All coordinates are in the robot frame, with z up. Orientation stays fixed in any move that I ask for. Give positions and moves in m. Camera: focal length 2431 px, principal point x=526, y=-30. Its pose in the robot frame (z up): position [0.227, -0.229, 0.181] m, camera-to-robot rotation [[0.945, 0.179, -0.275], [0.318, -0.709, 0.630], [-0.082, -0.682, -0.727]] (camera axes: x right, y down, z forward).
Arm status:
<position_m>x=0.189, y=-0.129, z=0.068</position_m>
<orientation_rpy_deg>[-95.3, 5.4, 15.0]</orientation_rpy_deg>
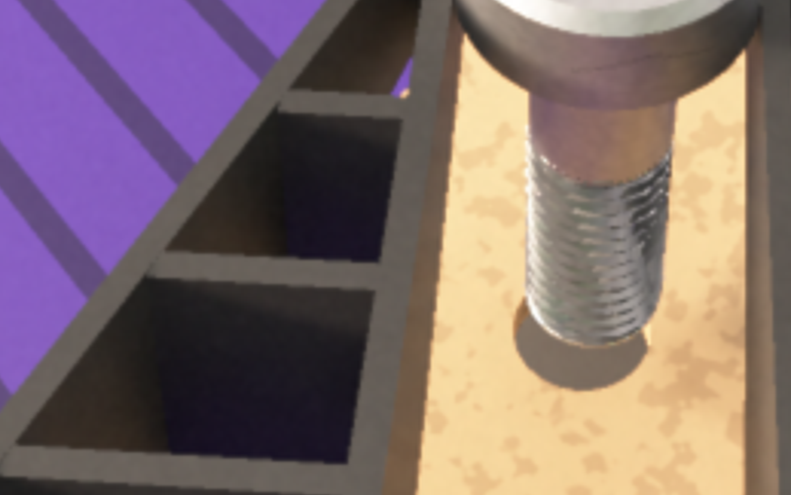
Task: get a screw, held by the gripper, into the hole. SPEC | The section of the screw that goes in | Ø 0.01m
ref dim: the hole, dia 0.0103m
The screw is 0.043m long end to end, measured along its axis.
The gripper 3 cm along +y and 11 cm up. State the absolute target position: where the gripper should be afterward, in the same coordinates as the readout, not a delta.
x=0.189, y=-0.099, z=0.178
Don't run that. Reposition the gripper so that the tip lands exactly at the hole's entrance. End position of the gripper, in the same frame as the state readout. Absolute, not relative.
x=0.188, y=-0.129, z=0.062
